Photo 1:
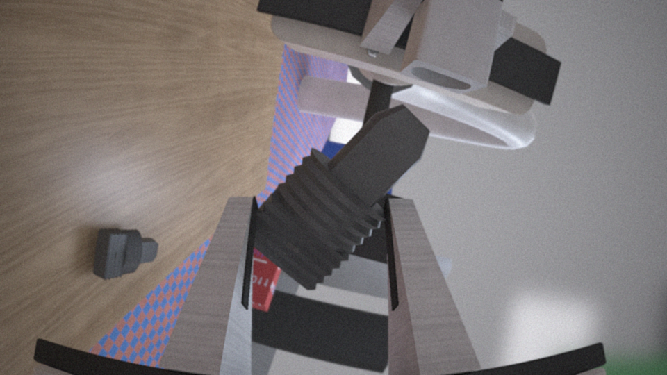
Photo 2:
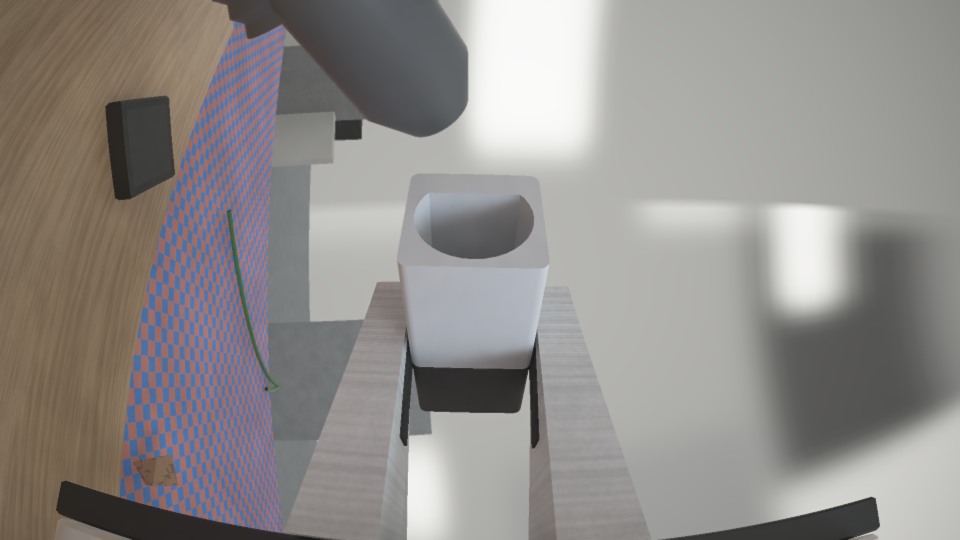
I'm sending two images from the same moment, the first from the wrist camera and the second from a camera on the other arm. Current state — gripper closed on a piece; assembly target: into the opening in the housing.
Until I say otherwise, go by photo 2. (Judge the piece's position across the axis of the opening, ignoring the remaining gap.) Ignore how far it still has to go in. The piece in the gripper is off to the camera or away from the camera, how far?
Away from the camera, 7 mm.
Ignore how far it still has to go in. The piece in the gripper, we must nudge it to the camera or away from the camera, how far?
To the camera, 7 mm.
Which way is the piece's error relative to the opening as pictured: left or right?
Left
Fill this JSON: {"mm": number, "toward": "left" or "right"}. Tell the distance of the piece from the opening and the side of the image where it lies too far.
{"mm": 5, "toward": "left"}
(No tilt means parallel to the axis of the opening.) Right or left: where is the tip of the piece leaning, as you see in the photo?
right
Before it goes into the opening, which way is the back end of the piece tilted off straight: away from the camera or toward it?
The back end is tilted 10° toward the camera.
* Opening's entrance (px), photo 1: (440, 78)
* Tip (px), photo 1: (416, 117)
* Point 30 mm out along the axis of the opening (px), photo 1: (412, 182)
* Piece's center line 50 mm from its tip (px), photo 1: (287, 247)
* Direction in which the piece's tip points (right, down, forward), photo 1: [0.67, -0.69, -0.26]
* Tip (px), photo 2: (436, 110)
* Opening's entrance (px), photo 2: (474, 215)
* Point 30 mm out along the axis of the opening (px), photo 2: (479, 13)
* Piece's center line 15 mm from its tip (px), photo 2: (376, 30)
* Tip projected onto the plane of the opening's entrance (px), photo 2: (439, 186)
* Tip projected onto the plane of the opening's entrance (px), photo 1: (429, 67)
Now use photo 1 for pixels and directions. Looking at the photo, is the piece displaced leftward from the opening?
Yes
